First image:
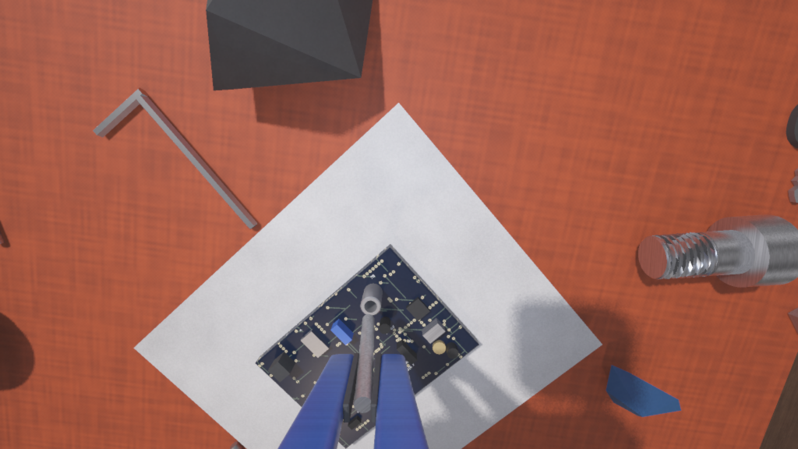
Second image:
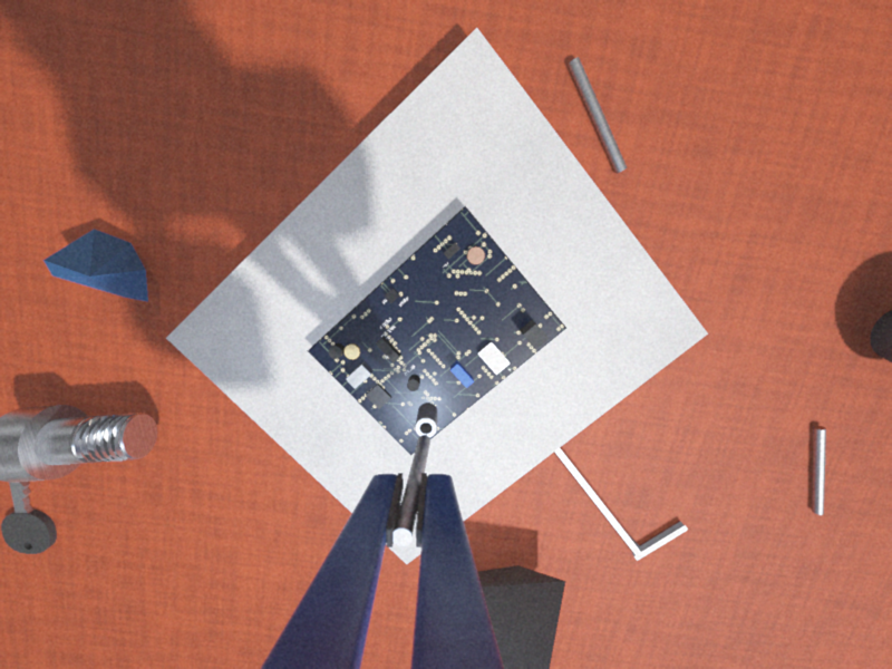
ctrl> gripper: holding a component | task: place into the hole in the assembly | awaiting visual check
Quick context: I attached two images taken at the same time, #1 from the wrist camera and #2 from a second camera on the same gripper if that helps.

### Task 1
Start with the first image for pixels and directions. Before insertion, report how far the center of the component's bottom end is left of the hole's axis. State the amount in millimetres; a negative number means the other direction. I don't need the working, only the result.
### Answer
-0.1
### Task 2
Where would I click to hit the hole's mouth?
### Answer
(370, 306)
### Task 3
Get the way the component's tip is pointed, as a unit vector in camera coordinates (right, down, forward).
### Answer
[-0.06, -0.19, 0.98]
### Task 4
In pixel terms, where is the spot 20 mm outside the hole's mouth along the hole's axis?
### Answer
(365, 331)
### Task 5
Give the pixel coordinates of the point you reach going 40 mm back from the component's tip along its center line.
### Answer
(363, 391)
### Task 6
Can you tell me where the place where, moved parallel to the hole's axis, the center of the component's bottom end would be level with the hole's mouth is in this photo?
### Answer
(370, 307)
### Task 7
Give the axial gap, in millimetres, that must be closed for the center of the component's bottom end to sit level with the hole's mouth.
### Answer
10.3 mm
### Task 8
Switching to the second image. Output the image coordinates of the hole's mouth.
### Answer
(426, 428)
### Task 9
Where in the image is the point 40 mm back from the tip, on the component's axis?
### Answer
(405, 522)
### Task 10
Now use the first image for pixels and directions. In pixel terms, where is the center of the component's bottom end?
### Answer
(368, 319)
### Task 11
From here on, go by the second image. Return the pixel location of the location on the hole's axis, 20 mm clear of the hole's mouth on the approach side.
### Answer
(422, 456)
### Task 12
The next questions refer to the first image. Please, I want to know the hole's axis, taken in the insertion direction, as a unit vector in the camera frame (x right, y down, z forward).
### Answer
[0.00, -0.19, 0.98]
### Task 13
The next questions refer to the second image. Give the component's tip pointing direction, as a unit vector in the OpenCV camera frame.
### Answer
[0.06, -0.21, 0.98]
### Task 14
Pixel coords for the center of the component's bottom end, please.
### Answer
(424, 440)
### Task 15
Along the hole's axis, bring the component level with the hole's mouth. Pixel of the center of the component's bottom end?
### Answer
(425, 426)
